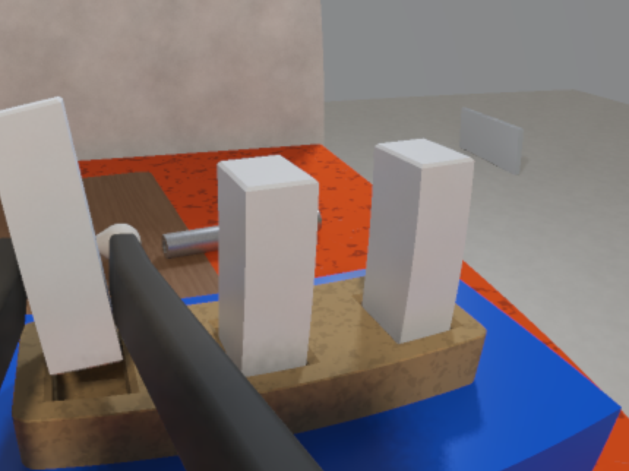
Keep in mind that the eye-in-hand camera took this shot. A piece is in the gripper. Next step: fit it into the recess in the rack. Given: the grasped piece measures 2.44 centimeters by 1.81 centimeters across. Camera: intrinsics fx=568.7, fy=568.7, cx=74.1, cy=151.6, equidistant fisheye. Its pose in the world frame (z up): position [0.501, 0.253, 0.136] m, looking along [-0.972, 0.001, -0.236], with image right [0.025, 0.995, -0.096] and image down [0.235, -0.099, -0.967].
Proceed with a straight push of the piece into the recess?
No. Swing the piece's top 8 degrees to the right and 7 degrees toward the viewer, pivoting on its tip. Then push it straight in.
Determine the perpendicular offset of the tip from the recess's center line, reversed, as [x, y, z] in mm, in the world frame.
[0.0, 0.3, 0.0]
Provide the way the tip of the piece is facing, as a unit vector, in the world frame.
[0.11, 0.13, -0.98]
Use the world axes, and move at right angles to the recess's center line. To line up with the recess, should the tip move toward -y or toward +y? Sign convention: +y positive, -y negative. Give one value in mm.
0.3
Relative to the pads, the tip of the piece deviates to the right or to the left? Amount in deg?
Right, 12 degrees
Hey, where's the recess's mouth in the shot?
(88, 363)
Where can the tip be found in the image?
(85, 348)
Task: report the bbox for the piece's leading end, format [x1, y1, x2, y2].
[54, 323, 119, 375]
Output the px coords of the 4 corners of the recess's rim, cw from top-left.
(52, 341), (121, 334), (131, 389), (50, 396)
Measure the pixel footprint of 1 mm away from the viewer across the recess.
2.1
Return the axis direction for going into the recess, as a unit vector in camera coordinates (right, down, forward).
[0.10, 0.97, 0.24]
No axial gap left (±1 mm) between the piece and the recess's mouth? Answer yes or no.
No
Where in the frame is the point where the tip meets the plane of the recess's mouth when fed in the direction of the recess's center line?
(87, 363)
